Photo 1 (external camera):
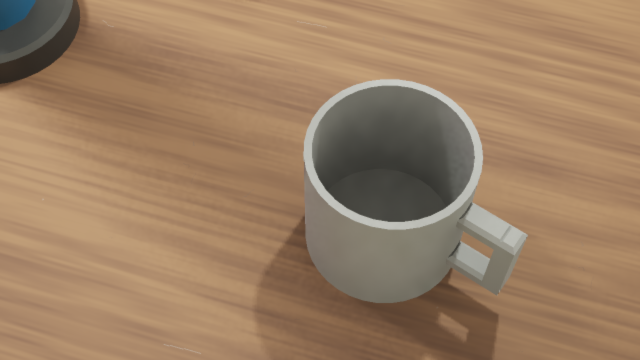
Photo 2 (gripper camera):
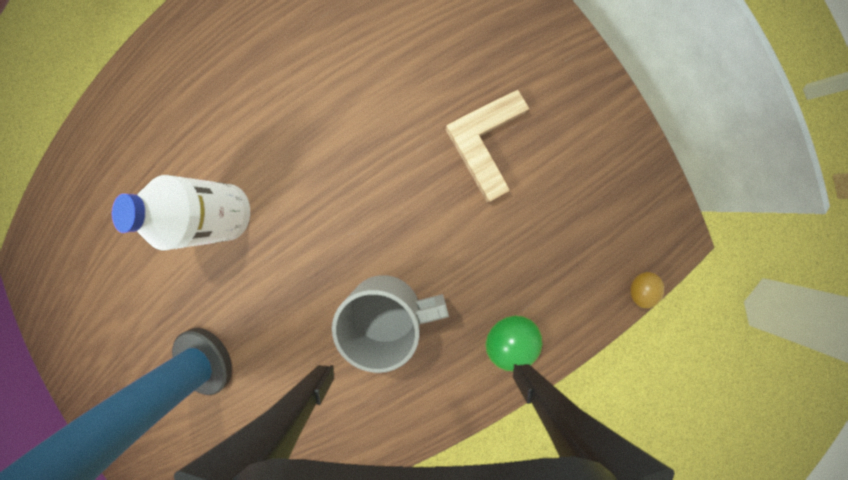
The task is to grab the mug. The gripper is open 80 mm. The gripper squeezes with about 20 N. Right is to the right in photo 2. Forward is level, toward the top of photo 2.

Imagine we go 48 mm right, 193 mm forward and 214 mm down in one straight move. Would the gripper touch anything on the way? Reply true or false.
true
